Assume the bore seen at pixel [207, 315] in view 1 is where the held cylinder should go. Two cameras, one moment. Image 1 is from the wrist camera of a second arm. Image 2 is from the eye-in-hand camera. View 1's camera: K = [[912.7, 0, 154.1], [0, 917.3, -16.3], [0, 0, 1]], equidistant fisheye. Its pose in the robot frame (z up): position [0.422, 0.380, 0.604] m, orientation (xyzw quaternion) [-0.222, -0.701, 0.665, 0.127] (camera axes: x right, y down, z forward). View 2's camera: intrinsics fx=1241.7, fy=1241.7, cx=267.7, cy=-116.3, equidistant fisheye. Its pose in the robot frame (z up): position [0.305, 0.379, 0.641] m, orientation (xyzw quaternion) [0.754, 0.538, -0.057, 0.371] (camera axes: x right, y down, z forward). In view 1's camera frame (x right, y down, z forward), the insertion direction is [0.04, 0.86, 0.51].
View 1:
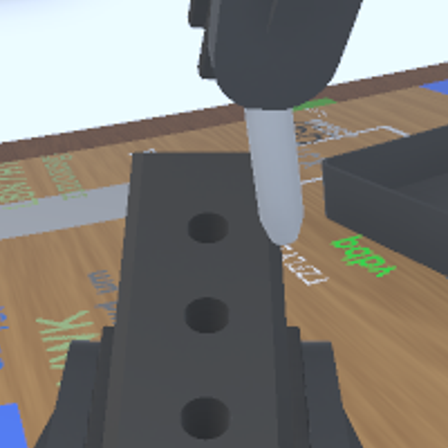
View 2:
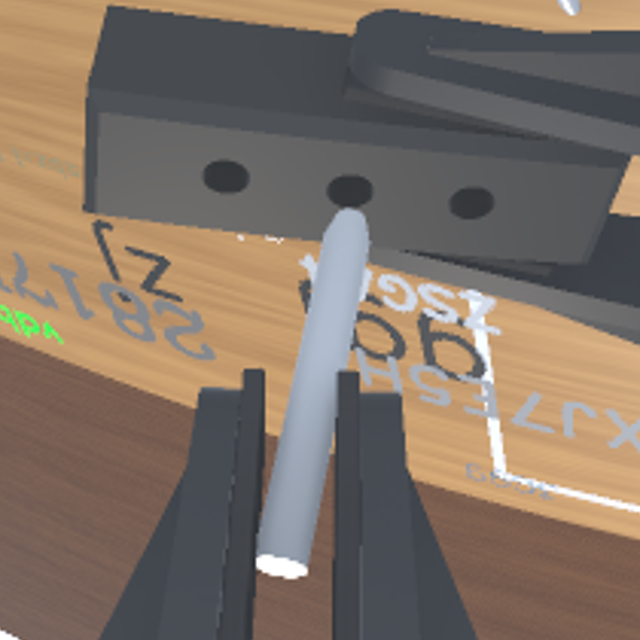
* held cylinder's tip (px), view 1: (284, 236)
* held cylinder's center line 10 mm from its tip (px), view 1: (274, 155)
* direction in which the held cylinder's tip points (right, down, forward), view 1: [0.17, 0.91, 0.38]
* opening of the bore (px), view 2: (350, 191)
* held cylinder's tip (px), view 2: (351, 218)
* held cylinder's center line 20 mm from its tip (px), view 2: (314, 398)
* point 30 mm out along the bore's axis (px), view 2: (348, 424)
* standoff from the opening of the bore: 11.4 mm
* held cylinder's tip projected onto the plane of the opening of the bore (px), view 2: (351, 137)
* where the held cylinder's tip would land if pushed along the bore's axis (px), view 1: (278, 306)
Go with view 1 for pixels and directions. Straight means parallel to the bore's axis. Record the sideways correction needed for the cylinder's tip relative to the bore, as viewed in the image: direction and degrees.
Left, 8°
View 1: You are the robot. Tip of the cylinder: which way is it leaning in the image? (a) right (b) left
a
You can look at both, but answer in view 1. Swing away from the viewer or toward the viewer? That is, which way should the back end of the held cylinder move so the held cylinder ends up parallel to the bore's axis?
toward
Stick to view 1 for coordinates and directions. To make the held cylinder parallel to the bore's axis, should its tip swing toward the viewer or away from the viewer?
away
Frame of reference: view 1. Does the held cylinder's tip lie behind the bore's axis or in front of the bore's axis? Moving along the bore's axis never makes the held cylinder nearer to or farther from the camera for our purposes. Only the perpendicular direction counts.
behind
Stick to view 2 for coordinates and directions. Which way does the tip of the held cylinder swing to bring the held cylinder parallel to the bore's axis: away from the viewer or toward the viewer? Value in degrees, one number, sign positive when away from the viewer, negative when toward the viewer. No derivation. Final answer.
7
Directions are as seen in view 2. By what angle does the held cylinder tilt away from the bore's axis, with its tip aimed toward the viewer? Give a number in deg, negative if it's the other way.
7
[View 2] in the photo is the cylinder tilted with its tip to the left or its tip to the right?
right
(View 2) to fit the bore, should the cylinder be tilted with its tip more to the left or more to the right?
left
